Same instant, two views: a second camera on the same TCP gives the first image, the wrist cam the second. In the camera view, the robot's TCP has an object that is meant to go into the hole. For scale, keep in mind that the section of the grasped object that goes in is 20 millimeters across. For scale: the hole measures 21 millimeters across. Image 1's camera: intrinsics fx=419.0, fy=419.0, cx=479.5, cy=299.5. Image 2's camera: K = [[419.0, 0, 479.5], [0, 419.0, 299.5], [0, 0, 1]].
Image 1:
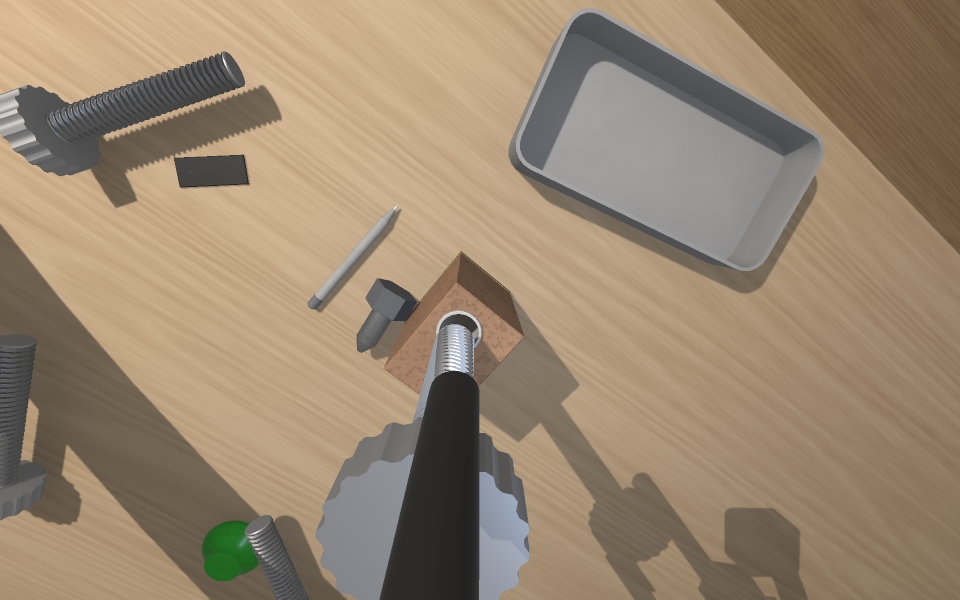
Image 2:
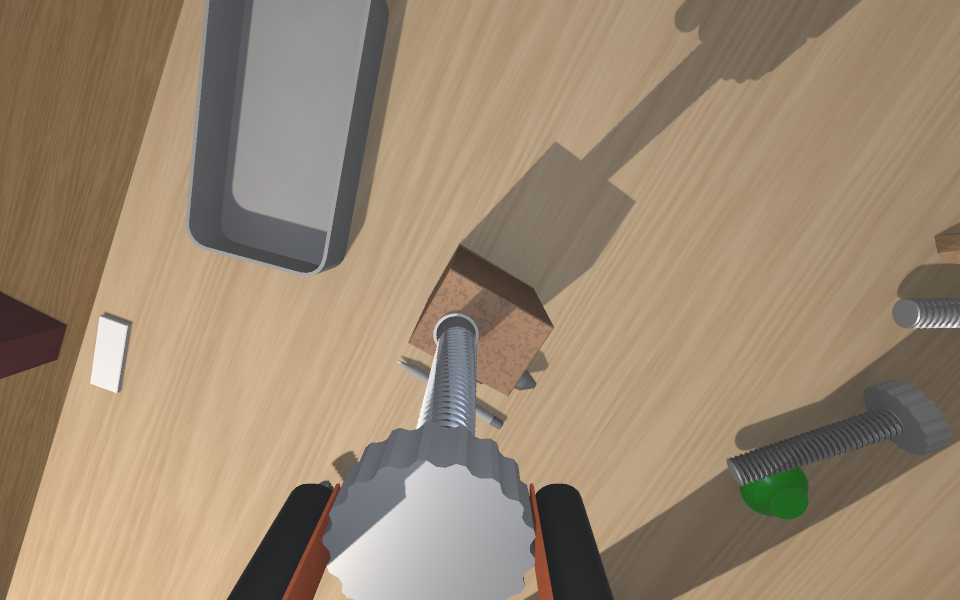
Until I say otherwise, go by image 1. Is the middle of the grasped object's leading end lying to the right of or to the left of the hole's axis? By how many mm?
Left, 1.6 mm
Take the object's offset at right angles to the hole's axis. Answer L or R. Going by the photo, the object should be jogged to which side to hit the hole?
R
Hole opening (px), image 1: [458, 333]
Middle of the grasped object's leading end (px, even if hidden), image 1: [454, 341]
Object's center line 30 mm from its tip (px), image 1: [450, 367]
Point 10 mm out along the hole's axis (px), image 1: [458, 340]
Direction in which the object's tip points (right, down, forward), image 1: [0.00, -0.28, 0.96]
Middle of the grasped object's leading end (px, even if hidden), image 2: [457, 344]
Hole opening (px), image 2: [456, 335]
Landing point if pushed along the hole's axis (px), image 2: [458, 337]
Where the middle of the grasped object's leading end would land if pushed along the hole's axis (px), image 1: [455, 334]
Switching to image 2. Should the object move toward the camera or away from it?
toward
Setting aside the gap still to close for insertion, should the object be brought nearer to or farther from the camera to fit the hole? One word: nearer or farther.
nearer
